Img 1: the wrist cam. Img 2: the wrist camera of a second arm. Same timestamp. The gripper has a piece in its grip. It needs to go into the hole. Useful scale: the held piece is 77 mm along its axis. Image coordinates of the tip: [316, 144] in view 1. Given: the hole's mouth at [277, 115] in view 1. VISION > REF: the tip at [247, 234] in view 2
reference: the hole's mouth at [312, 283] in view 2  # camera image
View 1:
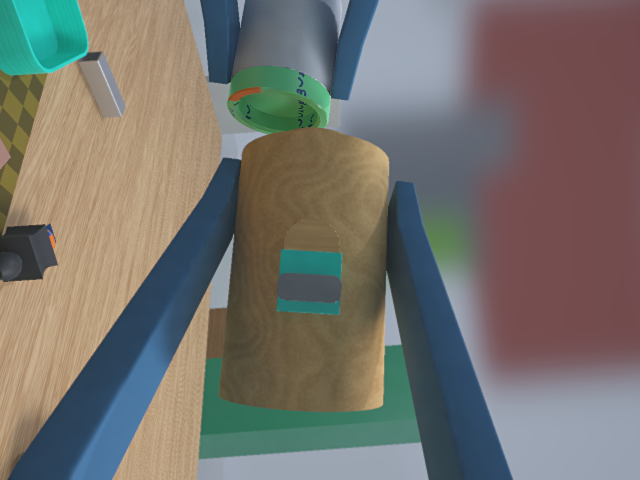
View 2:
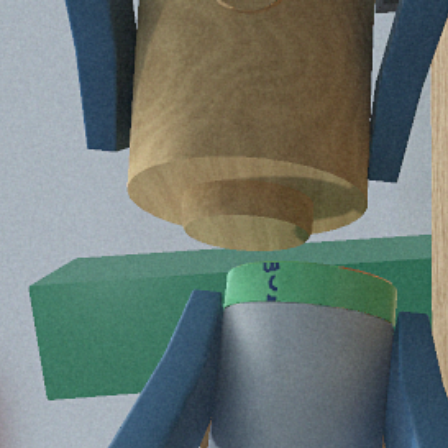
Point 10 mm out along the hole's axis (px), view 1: [273, 144]
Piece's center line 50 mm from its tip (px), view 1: [307, 301]
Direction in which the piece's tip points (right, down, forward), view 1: [0.05, -0.98, 0.20]
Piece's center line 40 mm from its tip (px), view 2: [256, 36]
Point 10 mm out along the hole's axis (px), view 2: [317, 233]
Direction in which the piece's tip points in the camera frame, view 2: [-0.04, 1.00, -0.08]
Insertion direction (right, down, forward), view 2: [-0.10, 0.99, -0.08]
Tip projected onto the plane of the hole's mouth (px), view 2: [242, 275]
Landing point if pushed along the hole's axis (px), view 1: [319, 120]
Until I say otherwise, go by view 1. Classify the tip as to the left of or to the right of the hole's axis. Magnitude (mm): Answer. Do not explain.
Right, 13.6 mm
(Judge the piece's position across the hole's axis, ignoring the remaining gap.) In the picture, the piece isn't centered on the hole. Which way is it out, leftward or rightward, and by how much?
Rightward, 13.6 mm
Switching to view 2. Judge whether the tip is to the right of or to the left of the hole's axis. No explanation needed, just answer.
Left
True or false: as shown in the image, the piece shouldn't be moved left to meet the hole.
True
